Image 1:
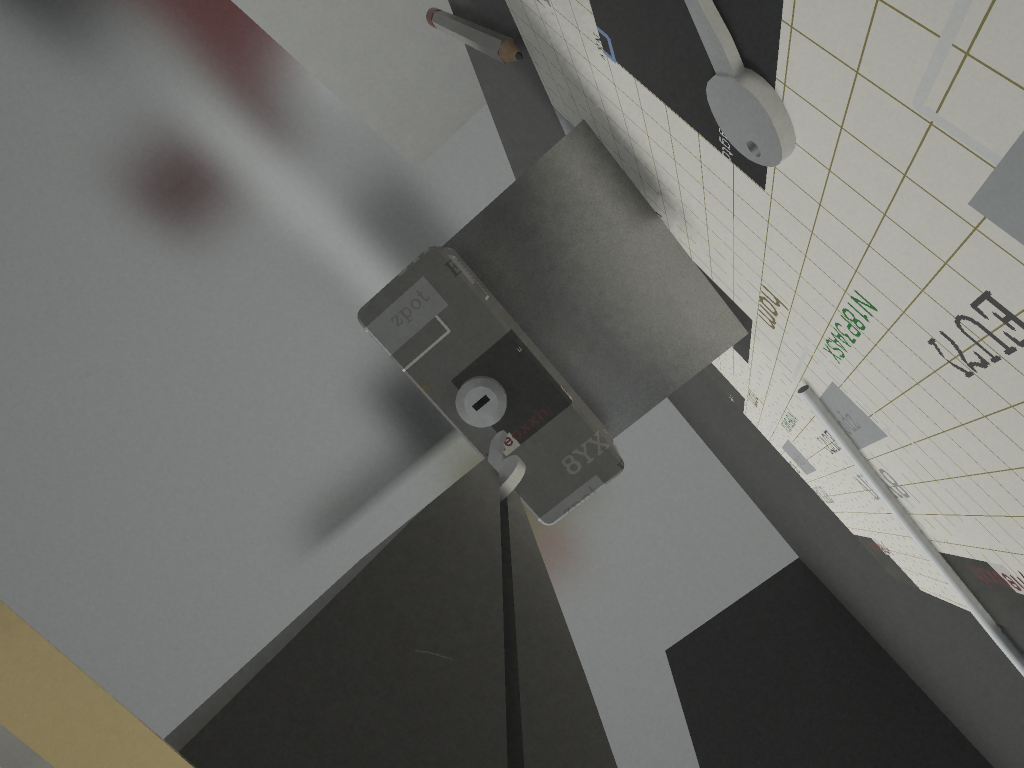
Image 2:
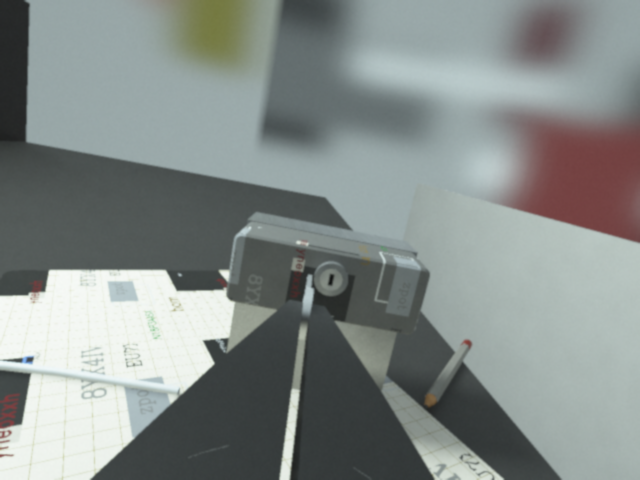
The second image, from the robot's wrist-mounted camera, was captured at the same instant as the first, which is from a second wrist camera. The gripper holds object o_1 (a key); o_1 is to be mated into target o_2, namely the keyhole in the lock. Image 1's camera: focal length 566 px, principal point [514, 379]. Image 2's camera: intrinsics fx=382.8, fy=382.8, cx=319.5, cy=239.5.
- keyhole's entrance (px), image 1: [481, 403]
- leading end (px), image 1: [499, 435]
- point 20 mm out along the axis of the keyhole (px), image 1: [476, 419]
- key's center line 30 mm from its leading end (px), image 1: [496, 466]
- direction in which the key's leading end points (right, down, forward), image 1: [0.01, -0.22, 0.98]
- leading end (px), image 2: [309, 278]
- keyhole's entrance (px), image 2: [331, 279]
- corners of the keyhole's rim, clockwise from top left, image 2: [329, 273], [334, 274], [332, 286], [327, 285]
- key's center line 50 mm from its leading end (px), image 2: [304, 319]
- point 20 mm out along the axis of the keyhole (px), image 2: [331, 293]
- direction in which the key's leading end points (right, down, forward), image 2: [0.01, -0.22, 0.98]
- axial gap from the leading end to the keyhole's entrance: 7.5 mm
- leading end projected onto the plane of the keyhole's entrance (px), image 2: [309, 274]
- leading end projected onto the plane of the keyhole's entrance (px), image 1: [500, 428]
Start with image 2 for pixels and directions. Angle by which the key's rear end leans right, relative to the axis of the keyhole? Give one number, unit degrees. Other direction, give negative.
0
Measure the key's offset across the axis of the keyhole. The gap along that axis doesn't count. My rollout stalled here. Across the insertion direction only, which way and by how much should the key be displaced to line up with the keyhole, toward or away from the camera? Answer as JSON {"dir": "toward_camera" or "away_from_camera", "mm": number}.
{"dir": "away_from_camera", "mm": 2.7}
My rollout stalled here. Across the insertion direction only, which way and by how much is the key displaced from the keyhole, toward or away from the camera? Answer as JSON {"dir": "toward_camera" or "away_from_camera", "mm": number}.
{"dir": "toward_camera", "mm": 2.7}
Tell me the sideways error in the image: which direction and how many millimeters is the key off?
Left, 11.4 mm
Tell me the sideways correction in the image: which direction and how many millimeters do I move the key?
Right, 11.4 mm
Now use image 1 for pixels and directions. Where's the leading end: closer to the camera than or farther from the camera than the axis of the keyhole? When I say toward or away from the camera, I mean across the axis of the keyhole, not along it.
farther
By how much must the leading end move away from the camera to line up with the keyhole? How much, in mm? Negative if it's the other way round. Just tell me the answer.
-8.0
